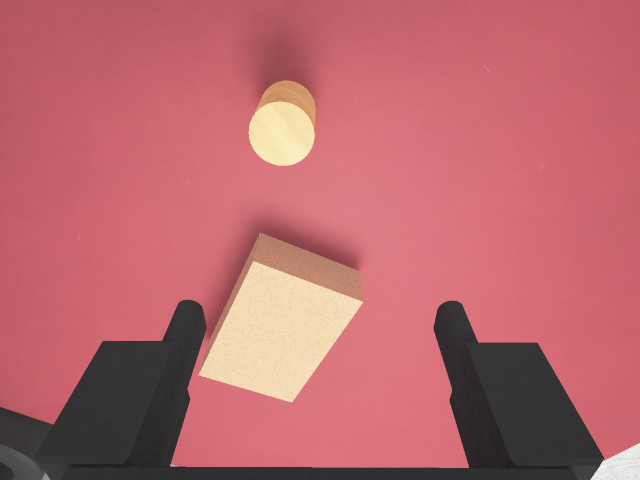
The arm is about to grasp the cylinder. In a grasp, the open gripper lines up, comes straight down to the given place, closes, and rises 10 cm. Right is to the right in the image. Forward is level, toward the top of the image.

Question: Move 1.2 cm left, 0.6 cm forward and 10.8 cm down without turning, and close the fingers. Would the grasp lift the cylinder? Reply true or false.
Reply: false

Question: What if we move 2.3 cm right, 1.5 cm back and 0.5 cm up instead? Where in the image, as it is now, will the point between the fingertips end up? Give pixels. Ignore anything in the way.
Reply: [392, 360]

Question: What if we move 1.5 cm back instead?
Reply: [320, 348]

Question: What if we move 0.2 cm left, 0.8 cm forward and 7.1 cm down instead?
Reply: [315, 189]

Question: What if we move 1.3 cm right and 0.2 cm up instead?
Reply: [362, 319]
